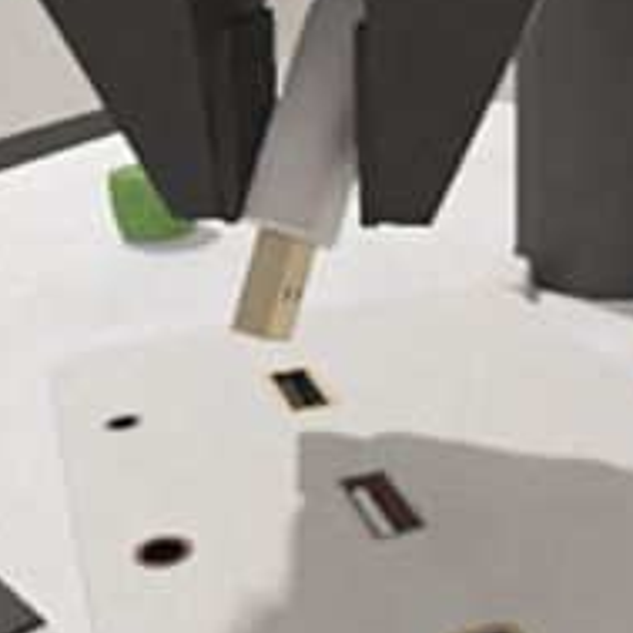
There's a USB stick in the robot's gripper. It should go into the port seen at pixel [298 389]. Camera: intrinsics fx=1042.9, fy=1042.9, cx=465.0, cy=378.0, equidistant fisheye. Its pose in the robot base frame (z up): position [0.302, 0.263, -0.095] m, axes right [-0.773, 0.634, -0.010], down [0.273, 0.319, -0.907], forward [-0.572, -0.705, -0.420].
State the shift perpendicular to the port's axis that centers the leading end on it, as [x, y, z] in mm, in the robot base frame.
[-8.0, -6.6, 0.0]
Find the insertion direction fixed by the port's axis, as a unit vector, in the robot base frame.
[0.00, 0.00, -1.00]
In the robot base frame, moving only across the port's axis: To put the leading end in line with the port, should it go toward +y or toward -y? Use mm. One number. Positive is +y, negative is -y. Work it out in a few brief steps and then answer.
Move to the right ≈ 4.0 mm, along [-0.88, 0.47, 0.00]
Move further from the camera ≈ 9.6 mm, along [-0.47, -0.88, 0.00]
y: 4.0 × 0.47 + 9.6 × -0.88 = -6.6 mm
=> -6.6
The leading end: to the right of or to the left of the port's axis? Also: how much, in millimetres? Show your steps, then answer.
Leading end at [261, 337], port at [298, 389]
Gap along the axis ≈ 11.5 mm
Pushed straight in, it lands at [269, 425]
Its miss has a component of 32.1 px to the left
Scale that way ≈ 8.01 px/mm
Offset = 32.1 / 8.01 = 4.0 mm
=> left, 4.0 mm
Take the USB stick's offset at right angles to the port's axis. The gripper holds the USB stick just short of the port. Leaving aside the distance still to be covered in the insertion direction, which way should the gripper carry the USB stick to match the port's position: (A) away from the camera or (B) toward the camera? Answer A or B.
A
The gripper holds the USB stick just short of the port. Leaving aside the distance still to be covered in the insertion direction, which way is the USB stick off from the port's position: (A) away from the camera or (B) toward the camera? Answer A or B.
B
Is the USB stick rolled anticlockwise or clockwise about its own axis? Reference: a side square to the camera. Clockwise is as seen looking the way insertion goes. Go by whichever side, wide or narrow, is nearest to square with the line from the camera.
clockwise
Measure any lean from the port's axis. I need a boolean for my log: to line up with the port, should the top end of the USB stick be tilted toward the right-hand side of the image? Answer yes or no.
no
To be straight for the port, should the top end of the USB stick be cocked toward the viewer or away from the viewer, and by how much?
Toward the viewer, 18°
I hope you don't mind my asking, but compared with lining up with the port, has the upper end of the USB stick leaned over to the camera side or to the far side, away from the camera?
Far side
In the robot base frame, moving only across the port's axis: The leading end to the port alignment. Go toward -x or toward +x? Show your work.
Move to the right ≈ 4.0 mm, along [-0.88, 0.47, 0.00]
Move further from the camera ≈ 9.6 mm, along [-0.47, -0.88, 0.00]
x: 4.0 × -0.88 + 9.6 × -0.47 = -8.0 mm
=> -x
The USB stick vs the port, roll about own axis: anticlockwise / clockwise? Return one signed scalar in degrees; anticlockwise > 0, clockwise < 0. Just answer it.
-32
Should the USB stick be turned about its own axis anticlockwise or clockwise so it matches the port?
anticlockwise
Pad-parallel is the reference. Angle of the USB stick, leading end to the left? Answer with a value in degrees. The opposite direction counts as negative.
13
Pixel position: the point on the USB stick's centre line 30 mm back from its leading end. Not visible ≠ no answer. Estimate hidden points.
[334, 89]
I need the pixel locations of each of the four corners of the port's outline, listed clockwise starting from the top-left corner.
[268, 374], [303, 367], [331, 404], [293, 412]
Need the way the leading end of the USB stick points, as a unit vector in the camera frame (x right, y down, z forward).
[-0.28, 0.96, 0.05]
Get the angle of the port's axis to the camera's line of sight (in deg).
65°
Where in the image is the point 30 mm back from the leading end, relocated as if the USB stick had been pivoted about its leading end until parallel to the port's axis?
[241, 77]
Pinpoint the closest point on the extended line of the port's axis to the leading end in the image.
[292, 305]
